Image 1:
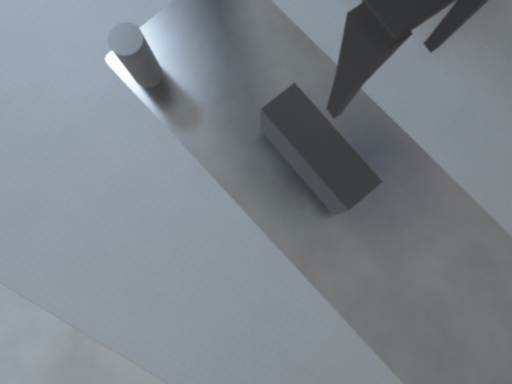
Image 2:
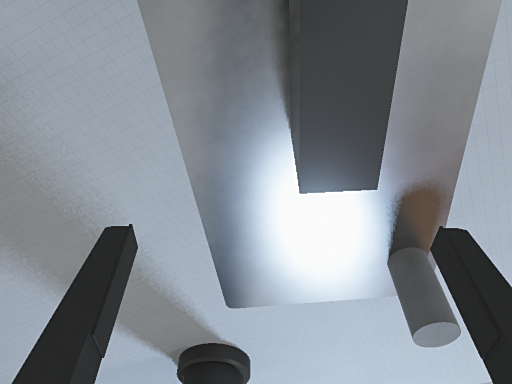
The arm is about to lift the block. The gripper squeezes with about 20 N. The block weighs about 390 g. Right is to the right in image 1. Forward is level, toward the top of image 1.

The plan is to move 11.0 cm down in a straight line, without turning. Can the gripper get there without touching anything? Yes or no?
No
